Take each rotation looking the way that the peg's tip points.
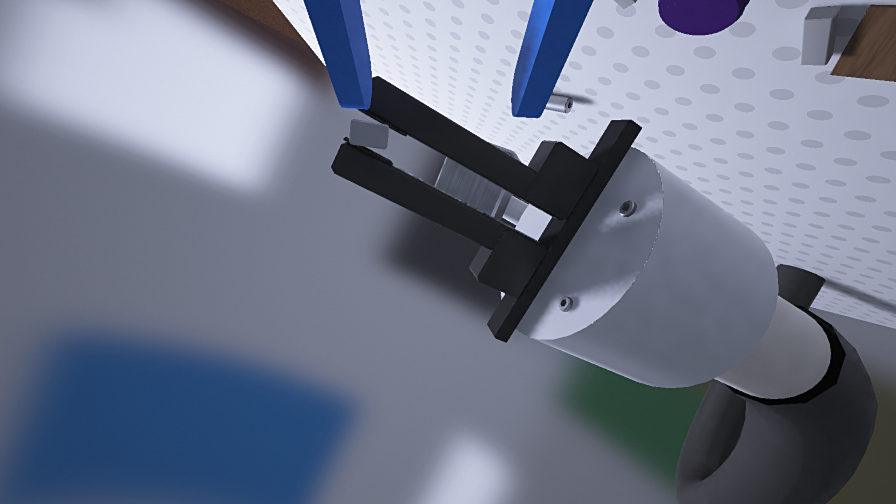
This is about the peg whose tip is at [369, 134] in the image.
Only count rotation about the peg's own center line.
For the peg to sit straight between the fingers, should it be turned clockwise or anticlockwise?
Anticlockwise

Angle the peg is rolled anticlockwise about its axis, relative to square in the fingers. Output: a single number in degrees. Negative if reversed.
-19
